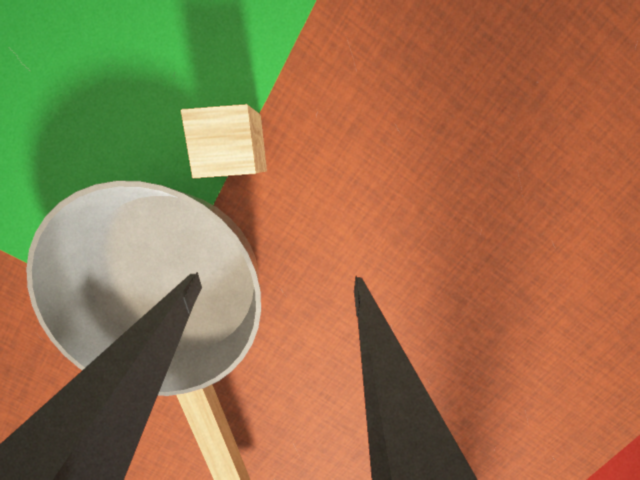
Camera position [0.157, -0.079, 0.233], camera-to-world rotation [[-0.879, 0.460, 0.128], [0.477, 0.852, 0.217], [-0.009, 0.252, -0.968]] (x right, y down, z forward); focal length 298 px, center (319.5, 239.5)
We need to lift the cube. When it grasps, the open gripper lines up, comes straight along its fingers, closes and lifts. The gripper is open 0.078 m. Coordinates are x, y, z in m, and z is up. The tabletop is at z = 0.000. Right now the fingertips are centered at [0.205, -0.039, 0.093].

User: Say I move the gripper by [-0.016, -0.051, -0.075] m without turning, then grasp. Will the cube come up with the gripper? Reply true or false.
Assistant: false
